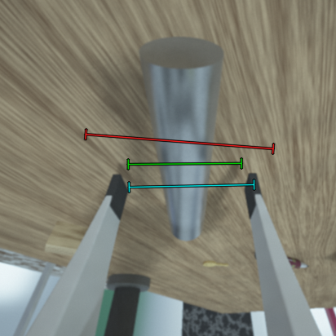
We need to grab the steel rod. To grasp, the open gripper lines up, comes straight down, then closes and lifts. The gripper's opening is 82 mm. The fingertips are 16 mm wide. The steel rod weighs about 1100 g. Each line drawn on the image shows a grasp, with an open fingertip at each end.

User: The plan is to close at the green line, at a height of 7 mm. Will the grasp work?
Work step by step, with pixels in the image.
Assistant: Open fingertips: (128, 164) and (241, 163)
Way in: clear.
The fingers overlap it by 26 mm from their tips.
Width at the pads: 34 mm
Once gripped, the pads press on it head-on.
Weight: about 1100 g
Center of mass: (185, 174), 0 mm horizontally from the middle of where it's gripped
The pads can hold that.
Answer: Yes.
